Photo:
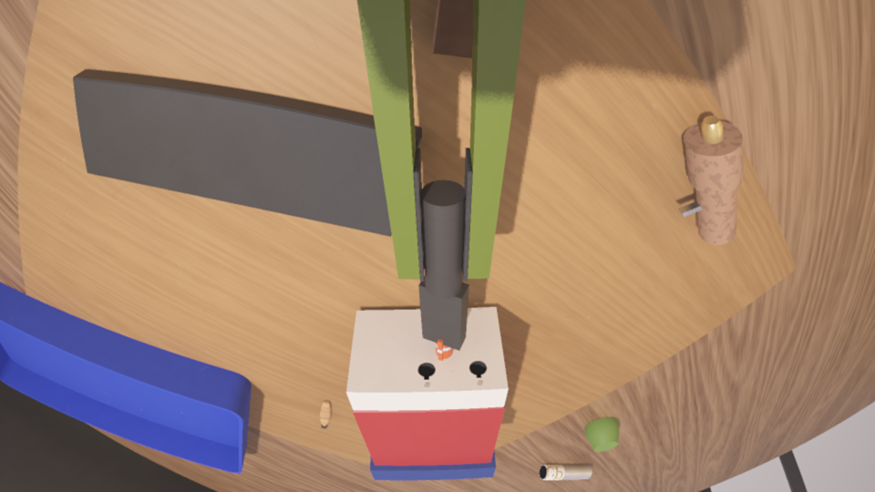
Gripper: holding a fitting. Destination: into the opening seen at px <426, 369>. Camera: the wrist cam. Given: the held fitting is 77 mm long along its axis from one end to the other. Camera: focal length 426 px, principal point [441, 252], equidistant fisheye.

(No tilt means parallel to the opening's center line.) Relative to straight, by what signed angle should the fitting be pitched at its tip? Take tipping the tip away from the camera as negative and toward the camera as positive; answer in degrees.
+2°
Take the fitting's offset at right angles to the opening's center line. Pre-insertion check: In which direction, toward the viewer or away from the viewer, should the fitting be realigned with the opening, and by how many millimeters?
Toward the viewer, 6.9 mm
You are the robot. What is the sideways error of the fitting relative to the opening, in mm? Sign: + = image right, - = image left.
+7.1 mm
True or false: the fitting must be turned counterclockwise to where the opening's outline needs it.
True
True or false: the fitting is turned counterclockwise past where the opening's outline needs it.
False
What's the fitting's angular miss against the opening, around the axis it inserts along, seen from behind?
25 degrees clockwise
